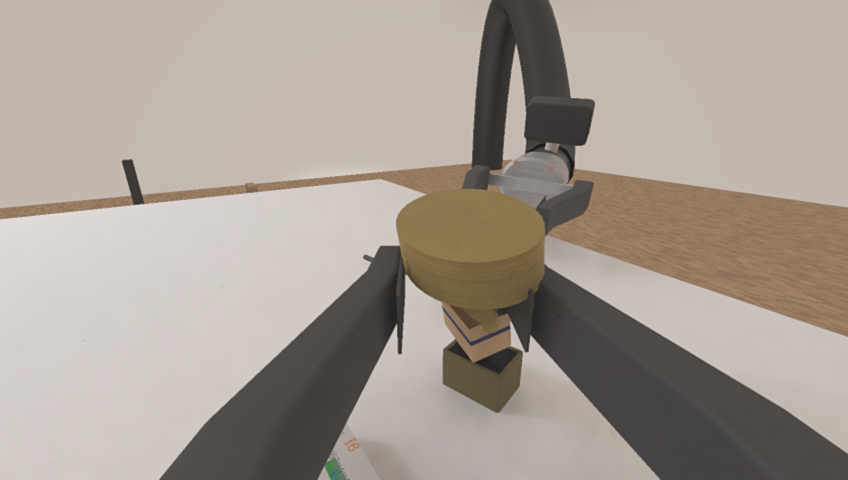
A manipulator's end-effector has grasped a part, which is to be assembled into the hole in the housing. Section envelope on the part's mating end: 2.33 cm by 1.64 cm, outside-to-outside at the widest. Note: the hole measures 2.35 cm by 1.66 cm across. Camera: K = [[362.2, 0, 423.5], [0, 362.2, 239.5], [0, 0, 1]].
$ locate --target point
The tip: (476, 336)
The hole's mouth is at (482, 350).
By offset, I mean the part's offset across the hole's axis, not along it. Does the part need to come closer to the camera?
No.
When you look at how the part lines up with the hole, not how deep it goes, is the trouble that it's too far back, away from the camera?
No
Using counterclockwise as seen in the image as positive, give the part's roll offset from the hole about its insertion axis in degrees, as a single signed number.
-29
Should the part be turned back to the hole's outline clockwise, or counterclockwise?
counterclockwise
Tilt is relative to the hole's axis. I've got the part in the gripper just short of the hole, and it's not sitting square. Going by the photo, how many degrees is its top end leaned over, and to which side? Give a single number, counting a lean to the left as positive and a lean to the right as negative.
6°
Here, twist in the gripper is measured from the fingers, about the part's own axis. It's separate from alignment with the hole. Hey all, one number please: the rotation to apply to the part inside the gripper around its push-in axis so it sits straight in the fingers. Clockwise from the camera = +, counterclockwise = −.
22°
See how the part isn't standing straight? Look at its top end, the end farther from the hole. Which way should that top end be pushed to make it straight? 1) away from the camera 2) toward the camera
1
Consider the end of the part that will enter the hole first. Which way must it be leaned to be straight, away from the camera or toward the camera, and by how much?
Toward the camera, 10°
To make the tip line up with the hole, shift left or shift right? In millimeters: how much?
right, 2.8 mm
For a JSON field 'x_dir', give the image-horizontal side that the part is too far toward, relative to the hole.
left
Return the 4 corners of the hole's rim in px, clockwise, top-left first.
(448, 349), (469, 331), (517, 352), (498, 373)
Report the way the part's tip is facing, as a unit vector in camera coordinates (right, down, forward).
[0.14, 0.87, 0.47]
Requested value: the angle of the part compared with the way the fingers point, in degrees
82°
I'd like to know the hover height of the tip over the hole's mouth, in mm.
10.3 mm
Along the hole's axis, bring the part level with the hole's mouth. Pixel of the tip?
(475, 357)
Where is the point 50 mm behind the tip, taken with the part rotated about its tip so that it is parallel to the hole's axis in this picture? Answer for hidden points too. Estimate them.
(482, 213)
